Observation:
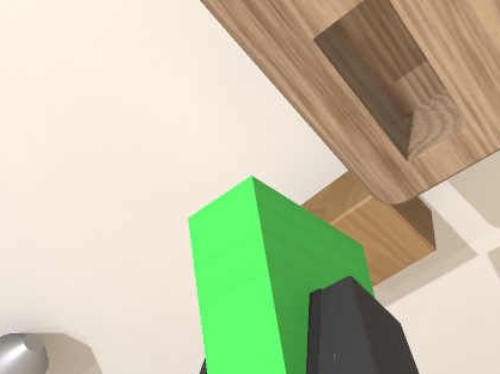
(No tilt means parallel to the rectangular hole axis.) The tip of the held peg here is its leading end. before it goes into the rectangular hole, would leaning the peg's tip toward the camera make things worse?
yes

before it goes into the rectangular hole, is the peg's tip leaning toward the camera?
yes

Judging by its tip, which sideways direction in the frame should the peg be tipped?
Right

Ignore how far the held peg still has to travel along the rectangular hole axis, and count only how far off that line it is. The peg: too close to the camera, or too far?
Too far

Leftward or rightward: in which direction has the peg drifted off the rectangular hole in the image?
Leftward

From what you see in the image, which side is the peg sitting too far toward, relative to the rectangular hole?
The left

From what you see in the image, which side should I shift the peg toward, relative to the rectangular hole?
The right
